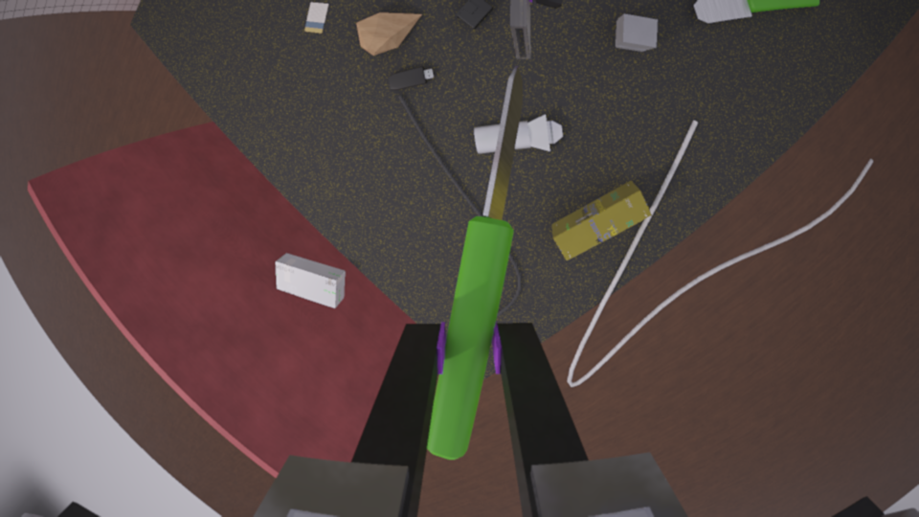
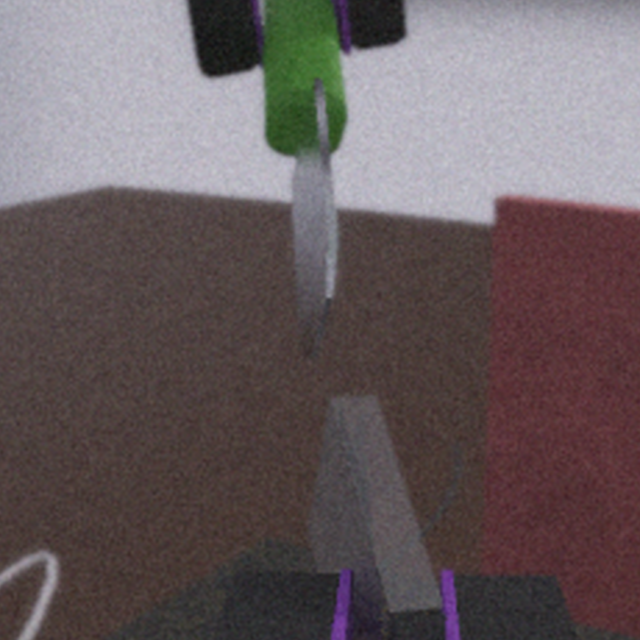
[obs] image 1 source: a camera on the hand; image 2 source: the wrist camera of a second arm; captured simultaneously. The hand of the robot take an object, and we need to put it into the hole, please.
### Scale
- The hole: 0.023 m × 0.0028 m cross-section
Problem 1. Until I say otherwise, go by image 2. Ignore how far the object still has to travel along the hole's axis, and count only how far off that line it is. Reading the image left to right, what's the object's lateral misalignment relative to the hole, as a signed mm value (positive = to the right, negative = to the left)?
+3 mm
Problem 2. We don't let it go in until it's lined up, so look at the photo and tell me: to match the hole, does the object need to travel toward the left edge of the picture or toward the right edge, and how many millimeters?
Toward the left edge, 3 mm
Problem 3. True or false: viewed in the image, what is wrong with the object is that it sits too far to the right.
True
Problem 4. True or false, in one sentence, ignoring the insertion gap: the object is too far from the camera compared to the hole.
False, it is not too far from the camera.
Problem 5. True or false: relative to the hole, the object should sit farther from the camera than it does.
True
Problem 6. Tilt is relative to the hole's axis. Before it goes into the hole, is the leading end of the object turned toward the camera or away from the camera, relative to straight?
toward
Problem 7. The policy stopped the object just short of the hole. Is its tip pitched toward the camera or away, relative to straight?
Its tip is pitched toward the camera.
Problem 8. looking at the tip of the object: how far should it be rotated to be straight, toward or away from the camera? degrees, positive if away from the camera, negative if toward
+2.3°
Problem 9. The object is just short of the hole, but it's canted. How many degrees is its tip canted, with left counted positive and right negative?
+7.4°
